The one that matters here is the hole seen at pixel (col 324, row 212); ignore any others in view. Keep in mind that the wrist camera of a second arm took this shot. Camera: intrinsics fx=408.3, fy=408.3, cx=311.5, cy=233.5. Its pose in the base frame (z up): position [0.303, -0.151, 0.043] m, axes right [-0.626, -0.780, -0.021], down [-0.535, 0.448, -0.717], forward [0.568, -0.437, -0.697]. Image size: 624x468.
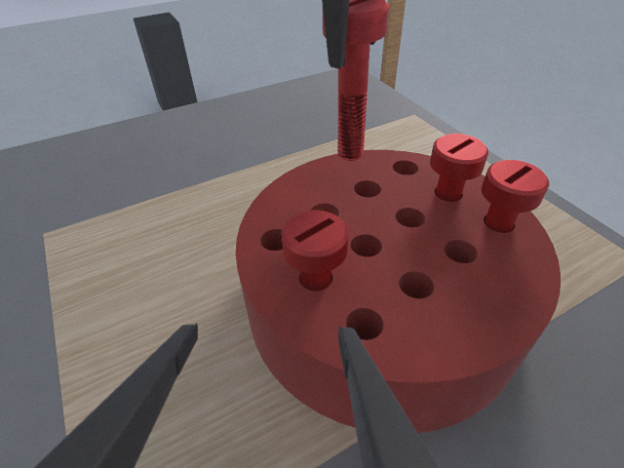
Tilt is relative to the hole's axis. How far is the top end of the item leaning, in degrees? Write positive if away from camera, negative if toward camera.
-2°
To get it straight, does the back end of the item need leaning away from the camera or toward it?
Away from the camera
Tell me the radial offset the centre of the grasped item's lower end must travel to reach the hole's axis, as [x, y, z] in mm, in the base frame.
[-9.7, 28.5, 0.0]
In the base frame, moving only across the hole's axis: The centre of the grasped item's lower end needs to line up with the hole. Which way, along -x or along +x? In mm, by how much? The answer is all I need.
-x, 9.7 mm
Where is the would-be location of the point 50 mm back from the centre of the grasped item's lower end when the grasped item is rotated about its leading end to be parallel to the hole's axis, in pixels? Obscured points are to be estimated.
x=355, y=70
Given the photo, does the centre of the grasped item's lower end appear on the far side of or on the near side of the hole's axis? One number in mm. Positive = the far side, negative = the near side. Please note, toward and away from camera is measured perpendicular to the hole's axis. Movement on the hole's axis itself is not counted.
26.4
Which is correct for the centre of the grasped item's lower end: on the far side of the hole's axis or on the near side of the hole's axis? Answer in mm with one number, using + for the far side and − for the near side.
26.4
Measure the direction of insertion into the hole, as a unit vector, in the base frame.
[0.00, 0.00, -1.00]
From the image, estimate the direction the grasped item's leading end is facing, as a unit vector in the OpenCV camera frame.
[0.04, 0.69, 0.72]
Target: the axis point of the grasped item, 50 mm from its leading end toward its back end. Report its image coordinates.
x=353, y=71
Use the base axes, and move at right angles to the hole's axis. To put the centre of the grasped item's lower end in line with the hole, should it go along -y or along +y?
+y
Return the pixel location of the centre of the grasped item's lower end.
x=350, y=153
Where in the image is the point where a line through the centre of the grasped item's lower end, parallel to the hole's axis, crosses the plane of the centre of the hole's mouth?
x=348, y=185
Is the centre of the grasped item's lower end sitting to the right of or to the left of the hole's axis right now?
right
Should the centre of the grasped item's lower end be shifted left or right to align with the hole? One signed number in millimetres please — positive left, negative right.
14.6
